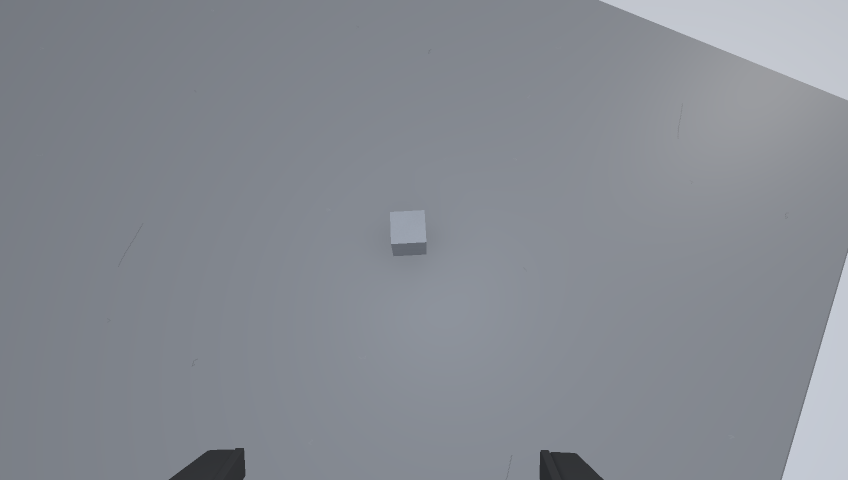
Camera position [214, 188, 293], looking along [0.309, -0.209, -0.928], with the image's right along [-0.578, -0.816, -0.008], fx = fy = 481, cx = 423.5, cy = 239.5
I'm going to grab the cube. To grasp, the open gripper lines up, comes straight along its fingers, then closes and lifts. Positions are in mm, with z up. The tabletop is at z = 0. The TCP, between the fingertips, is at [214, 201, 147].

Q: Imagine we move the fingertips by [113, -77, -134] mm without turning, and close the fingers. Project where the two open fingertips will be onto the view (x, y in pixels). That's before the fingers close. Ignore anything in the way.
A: [345, 215] and [471, 215]

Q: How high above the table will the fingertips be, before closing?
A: 13 mm

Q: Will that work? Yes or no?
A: Yes

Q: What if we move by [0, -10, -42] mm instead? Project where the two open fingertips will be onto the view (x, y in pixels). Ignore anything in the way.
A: [310, 437] and [535, 439]
